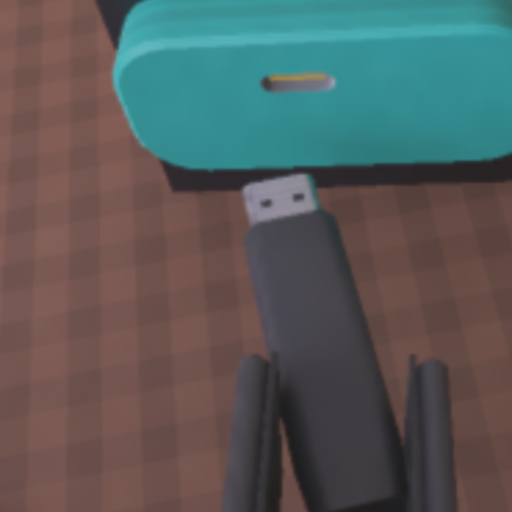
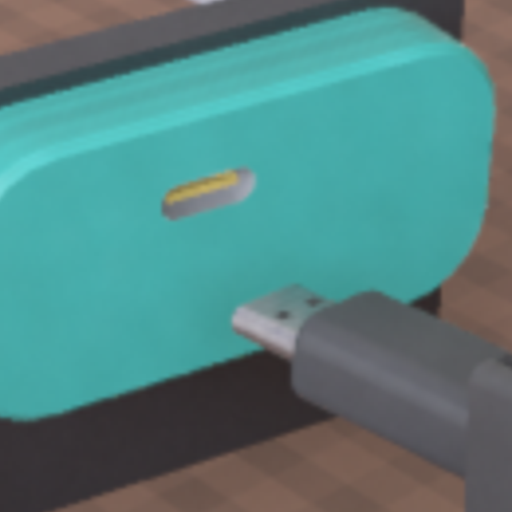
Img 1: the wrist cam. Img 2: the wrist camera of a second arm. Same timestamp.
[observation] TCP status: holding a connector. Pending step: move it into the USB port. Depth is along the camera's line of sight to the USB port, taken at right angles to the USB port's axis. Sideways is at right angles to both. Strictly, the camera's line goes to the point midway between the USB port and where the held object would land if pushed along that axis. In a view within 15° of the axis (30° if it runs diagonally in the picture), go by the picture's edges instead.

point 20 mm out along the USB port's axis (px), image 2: [347, 308]
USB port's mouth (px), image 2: [208, 193]
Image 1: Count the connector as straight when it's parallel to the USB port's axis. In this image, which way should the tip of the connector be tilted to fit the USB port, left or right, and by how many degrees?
Right, 16 degrees
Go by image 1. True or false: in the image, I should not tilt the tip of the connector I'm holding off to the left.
True
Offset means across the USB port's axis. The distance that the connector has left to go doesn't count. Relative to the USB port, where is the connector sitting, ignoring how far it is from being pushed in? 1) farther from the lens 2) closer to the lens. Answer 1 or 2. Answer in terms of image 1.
1
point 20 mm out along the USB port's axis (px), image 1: [285, 226]
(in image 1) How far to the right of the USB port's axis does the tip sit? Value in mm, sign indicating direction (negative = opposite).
-1.3
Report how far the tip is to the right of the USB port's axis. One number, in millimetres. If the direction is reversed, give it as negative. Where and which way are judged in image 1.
-1.3
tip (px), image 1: [277, 184]
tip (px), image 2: [264, 307]
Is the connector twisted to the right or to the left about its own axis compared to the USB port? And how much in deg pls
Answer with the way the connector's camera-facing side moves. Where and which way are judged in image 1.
7° right
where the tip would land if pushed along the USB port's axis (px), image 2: [185, 239]
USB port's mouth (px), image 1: [297, 82]
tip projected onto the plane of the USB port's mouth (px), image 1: [284, 103]
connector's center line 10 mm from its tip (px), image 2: [363, 355]
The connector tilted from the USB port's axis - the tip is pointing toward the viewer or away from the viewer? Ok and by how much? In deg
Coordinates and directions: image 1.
4° away
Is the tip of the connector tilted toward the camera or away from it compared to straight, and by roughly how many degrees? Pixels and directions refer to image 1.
Away from the camera, 4°
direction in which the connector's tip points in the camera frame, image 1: [-0.24, -0.70, 0.67]
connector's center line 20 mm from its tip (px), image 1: [316, 336]
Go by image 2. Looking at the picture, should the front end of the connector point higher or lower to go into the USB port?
higher
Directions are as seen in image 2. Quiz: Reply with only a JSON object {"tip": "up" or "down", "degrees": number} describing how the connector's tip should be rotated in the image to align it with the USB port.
{"tip": "up", "degrees": 12}
